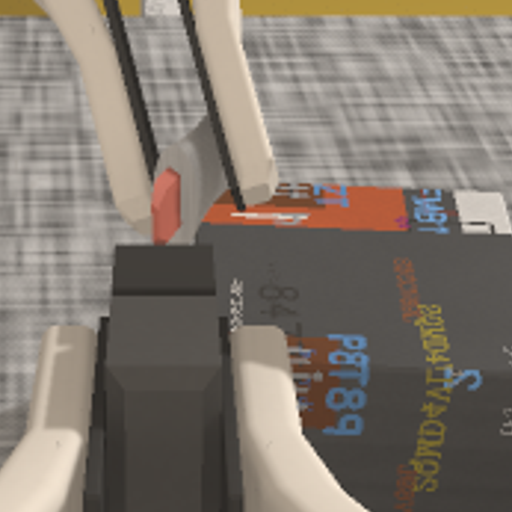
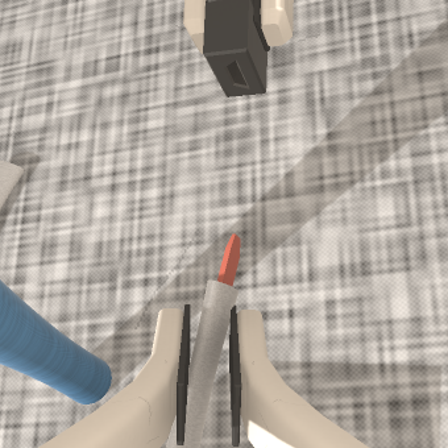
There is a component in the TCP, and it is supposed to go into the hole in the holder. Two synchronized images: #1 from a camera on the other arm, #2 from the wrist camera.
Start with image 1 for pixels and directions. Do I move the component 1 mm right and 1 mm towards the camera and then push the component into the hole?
Not yet. Swing the component's tail end 13° left and 3° towards the camera, pivoting on its leading end. Roll it 2° counterclockwise, as seen from its tail end. Then make that move, and push it straight in.

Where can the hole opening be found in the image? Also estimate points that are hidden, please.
[163, 330]

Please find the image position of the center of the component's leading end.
[155, 223]

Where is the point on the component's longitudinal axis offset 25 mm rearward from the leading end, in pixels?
[208, 161]

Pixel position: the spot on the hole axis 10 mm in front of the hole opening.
[163, 283]

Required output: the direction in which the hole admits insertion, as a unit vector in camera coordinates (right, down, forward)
[0.00, 0.39, -0.92]

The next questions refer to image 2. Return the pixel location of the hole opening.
[236, 75]

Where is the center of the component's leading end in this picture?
[236, 236]

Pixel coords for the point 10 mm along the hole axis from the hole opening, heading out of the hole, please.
[233, 129]

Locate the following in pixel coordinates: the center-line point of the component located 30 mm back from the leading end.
[191, 413]

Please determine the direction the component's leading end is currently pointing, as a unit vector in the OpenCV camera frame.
[0.24, -0.97, 0.08]

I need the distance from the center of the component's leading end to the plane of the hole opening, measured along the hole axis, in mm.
28 mm

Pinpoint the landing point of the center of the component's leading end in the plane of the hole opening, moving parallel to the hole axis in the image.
[242, 78]

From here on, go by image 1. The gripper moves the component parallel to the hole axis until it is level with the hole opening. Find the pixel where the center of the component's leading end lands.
[153, 344]
